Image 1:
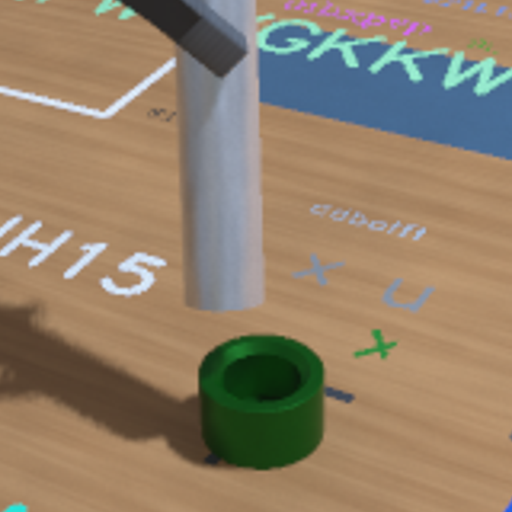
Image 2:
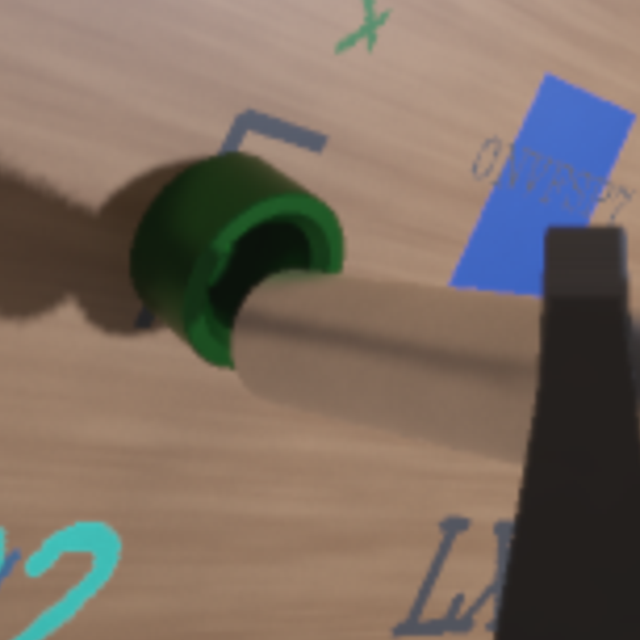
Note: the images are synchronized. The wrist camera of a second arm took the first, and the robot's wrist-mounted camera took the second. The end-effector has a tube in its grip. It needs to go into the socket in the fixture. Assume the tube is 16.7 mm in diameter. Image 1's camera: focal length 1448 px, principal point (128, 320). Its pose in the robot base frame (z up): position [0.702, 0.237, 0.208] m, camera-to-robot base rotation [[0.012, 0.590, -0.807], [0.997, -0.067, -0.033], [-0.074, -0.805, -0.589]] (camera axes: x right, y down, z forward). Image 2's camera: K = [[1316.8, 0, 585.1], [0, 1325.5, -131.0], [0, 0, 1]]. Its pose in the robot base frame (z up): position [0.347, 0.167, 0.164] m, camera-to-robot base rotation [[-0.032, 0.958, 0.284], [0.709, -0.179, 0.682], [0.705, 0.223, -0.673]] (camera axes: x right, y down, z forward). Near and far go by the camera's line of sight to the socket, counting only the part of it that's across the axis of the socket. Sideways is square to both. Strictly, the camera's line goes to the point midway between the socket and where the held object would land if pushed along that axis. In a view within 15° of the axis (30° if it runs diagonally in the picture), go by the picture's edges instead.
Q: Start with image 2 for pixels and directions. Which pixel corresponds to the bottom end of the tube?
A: (289, 336)
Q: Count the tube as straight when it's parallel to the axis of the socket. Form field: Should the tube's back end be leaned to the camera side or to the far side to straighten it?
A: The back end should be leaned 17° to the far side.
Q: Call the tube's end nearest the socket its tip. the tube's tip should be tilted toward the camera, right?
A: yes
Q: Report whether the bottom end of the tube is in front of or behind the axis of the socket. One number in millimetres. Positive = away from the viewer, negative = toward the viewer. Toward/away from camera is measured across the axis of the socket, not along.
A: -6.8
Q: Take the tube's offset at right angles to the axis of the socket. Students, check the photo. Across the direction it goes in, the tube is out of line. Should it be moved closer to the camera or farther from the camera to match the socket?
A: Farther
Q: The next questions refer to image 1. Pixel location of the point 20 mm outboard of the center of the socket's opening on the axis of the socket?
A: (259, 294)
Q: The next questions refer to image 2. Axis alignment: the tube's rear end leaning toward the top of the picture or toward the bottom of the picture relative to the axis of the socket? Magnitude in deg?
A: 14° up
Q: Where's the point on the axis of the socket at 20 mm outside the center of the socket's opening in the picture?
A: (349, 346)
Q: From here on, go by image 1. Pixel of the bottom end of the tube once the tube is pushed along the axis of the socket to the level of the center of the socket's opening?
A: (226, 363)
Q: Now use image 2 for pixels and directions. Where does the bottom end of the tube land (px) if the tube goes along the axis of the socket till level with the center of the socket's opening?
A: (224, 282)
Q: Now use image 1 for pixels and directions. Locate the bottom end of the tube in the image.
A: (224, 301)
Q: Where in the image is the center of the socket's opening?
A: (261, 370)
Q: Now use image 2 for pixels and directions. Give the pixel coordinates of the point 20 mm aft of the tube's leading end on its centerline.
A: (375, 351)
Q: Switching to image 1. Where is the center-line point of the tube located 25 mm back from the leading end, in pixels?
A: (220, 182)
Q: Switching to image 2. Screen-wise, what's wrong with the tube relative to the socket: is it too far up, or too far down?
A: It's too far down on the screen.
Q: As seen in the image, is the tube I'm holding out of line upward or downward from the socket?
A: downward
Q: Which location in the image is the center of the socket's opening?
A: (269, 281)
